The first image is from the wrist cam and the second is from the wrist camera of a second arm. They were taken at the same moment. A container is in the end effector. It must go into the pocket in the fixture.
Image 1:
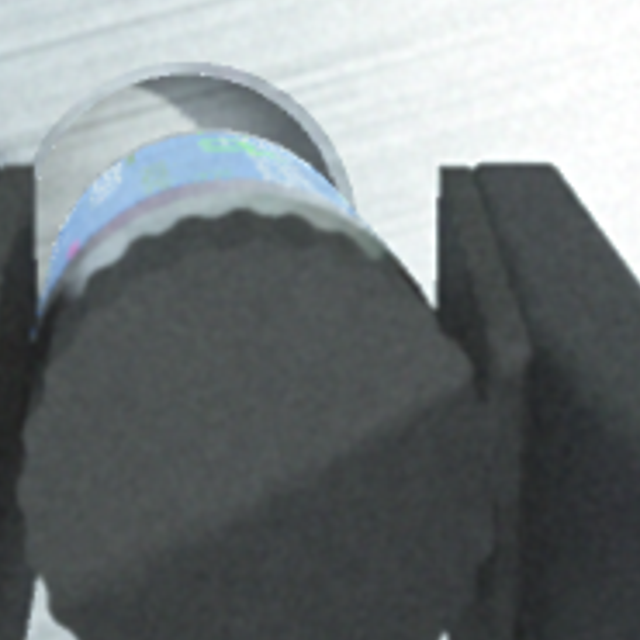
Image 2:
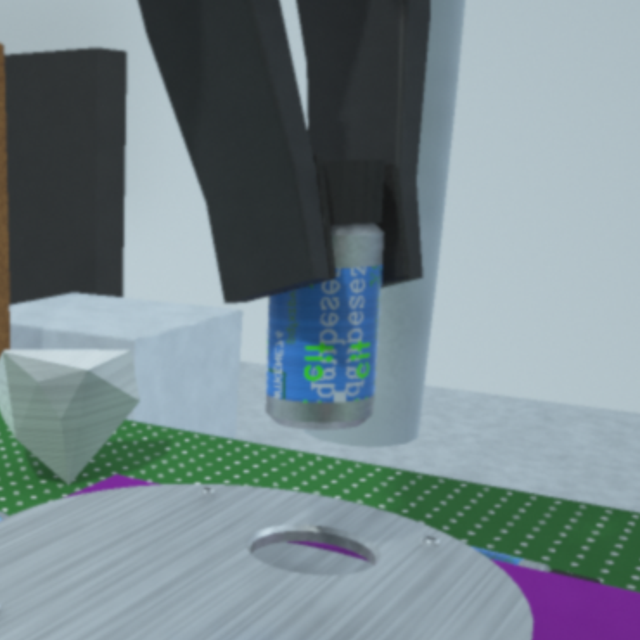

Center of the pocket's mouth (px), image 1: (187, 234)
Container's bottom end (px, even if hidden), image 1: (207, 285)
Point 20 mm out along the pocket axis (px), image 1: (199, 253)
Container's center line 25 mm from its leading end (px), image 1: (225, 355)
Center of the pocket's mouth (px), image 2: (312, 548)
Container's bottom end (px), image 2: (318, 420)
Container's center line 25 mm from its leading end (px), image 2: (323, 305)
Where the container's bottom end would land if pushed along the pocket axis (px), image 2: (307, 546)
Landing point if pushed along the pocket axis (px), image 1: (186, 250)
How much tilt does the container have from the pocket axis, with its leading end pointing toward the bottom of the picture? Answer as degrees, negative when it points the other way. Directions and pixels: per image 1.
-4
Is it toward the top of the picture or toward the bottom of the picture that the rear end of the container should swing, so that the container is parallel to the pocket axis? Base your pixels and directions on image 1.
Up
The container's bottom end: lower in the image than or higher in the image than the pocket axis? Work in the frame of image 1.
Lower
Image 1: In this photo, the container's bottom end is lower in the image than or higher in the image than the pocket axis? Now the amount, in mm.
Lower, 1.4 mm
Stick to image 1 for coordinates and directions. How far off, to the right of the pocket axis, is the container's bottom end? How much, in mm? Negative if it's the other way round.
0.0
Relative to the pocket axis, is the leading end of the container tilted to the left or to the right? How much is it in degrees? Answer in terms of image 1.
Right, 1 degree
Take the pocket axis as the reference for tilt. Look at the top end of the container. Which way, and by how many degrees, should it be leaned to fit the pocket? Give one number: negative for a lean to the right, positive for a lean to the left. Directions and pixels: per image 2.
-2°
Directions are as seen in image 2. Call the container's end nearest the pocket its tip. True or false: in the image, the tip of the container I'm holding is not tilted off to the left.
True
